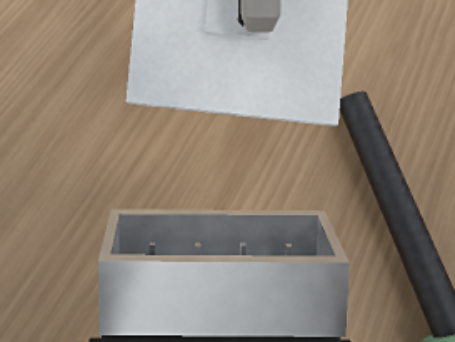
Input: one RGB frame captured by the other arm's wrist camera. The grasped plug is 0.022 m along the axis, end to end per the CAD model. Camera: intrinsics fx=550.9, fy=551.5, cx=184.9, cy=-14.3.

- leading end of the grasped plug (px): (230, 109)
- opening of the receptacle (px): (220, 233)
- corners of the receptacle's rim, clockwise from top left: (119, 213), (317, 215), (335, 256), (110, 254)
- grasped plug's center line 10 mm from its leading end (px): (236, 35)
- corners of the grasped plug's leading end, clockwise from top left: (125, 103), (137, 94), (327, 115), (338, 127)
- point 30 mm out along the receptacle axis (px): (224, 8)
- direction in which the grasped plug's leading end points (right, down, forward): [-0.09, 0.99, -0.05]
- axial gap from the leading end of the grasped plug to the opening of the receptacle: 15.5 mm
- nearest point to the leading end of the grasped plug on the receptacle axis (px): (222, 120)
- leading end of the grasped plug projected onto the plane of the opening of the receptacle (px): (228, 218)
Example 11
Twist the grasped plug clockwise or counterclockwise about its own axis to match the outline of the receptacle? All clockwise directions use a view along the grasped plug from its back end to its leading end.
counterclockwise
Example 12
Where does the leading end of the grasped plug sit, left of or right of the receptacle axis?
right
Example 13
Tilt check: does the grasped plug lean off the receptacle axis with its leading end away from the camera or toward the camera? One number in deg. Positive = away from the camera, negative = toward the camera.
-10.6
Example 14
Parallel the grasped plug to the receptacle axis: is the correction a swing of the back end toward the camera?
yes
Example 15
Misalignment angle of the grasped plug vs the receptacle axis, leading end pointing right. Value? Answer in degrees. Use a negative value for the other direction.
-3.9
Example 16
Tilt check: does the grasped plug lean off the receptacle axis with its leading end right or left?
left
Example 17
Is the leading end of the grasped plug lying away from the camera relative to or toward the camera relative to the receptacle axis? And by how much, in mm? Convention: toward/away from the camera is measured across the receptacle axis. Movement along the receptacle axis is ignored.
away, 3.9 mm
